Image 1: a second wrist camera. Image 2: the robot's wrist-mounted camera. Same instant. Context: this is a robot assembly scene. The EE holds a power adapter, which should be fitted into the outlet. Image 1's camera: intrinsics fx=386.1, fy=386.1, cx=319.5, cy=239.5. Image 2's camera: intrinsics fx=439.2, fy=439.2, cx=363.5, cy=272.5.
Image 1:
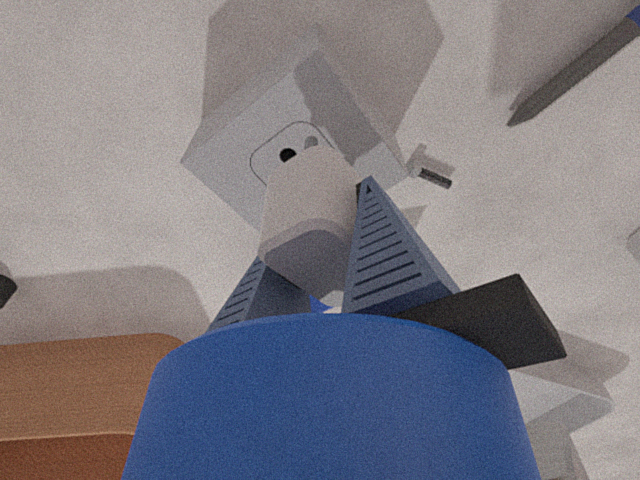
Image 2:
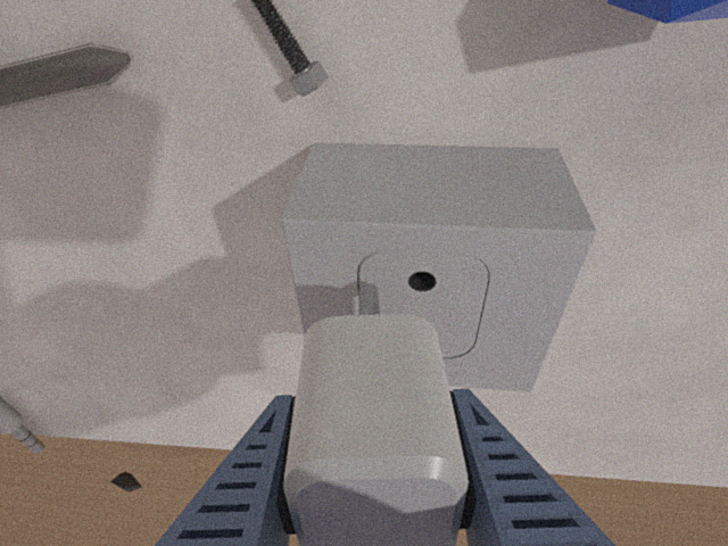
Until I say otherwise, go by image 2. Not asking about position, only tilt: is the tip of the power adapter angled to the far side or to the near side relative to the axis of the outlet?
Far side

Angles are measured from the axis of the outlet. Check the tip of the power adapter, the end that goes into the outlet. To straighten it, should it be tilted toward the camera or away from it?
Toward the camera
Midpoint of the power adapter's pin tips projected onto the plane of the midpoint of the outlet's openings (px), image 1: (328, 153)
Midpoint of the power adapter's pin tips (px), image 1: (328, 158)
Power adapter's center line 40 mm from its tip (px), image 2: (375, 481)

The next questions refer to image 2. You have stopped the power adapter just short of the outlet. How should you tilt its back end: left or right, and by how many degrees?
Left, 7°

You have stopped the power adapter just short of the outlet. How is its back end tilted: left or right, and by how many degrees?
Right, 7°
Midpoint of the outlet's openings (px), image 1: (304, 174)
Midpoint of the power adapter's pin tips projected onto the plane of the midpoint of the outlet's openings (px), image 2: (371, 311)
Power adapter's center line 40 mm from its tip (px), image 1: (328, 247)
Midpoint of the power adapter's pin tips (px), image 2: (369, 320)

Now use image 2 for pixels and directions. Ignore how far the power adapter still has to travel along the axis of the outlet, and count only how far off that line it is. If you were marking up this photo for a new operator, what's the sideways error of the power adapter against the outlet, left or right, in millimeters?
Left, 11.8 mm
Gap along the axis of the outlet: 3.1 mm
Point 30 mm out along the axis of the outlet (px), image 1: (303, 224)
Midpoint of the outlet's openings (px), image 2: (419, 310)
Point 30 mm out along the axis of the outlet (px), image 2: (417, 425)
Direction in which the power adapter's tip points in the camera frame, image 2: [-0.01, -0.58, 0.81]

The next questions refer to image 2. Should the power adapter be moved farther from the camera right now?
No

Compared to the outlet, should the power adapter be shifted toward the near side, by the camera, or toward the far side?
Toward the near side, 1.7 mm.

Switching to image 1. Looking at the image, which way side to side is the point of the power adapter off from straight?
Right

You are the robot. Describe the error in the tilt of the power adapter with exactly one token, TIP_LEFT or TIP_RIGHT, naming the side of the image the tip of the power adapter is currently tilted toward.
TIP_RIGHT
